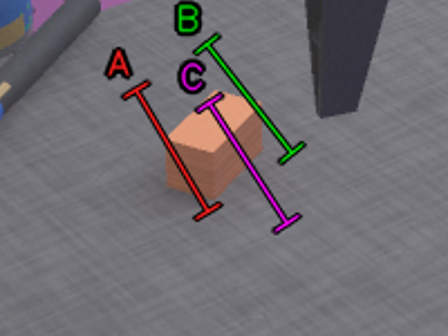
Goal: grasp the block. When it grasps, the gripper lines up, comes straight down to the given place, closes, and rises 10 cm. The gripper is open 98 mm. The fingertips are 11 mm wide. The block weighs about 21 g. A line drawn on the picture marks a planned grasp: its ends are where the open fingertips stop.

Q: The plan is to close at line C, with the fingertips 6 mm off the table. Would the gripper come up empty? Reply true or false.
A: false
